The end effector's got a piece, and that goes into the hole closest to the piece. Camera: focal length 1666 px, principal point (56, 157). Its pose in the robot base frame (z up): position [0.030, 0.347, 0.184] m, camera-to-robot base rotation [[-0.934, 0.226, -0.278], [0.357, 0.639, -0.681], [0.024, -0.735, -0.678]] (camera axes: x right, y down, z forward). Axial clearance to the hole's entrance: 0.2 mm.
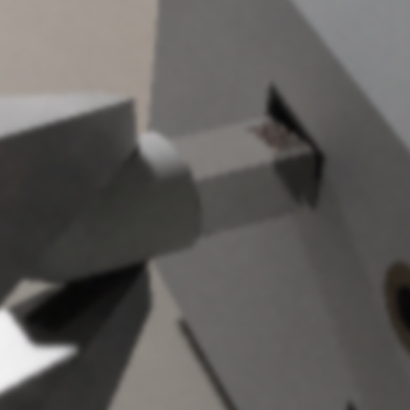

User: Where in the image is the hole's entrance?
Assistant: (292, 145)
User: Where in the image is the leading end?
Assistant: (293, 158)
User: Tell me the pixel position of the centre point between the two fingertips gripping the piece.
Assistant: (130, 198)
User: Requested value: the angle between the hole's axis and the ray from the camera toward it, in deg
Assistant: 66 degrees
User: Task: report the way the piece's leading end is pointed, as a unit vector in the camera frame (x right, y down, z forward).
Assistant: [0.93, -0.23, 0.28]
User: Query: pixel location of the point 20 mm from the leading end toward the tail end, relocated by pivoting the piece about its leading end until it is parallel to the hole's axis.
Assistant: (133, 199)
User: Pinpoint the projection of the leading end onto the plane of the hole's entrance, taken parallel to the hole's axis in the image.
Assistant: (295, 158)
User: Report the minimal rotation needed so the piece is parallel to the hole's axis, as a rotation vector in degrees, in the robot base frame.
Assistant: [0, 0, 0]
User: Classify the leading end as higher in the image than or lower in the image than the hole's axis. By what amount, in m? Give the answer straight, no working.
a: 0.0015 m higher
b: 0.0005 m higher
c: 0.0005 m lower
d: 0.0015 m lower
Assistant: d
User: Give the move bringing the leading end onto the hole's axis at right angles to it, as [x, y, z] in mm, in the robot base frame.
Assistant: [0.0, -0.9, 1.2]
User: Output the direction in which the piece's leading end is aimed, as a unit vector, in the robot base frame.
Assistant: [-1.00, 0.00, 0.00]
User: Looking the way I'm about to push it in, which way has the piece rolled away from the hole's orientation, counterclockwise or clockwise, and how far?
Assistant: Counterclockwise, 20°.
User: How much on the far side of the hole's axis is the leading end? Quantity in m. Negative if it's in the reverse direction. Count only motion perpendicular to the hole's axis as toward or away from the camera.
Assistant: 0.0002
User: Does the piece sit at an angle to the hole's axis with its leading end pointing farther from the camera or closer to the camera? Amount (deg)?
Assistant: 0 degrees
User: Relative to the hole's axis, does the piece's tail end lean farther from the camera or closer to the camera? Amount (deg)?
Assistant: 0 degrees
